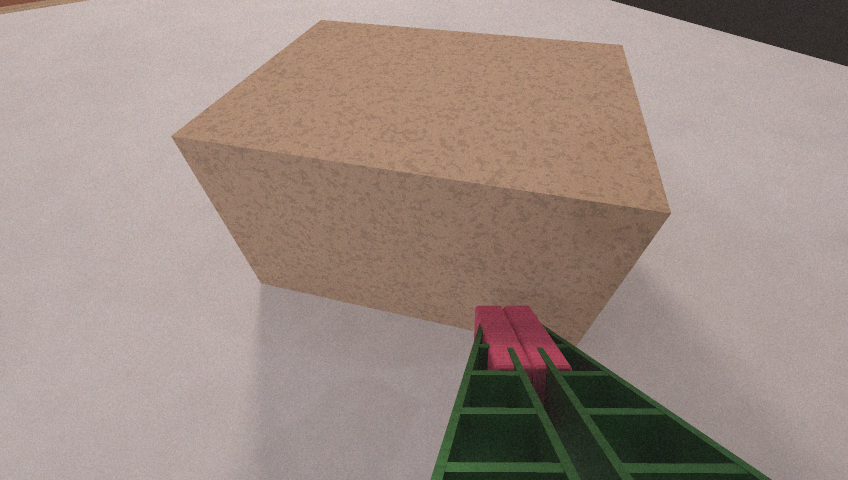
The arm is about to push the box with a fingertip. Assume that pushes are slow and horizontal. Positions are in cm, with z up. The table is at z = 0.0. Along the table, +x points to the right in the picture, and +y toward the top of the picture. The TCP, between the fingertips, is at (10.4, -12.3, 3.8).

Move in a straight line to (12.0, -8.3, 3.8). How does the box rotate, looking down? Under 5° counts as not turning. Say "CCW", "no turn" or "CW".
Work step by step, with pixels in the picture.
The push goes from (501, 336) to (528, 236).
In the picture, it goes mostly up.
The center of mass is at (433, 169).
The push's line passes right of the center of mass.
Pushing up, right of the center of mass, turns it counterclockwise.
Answer: CCW
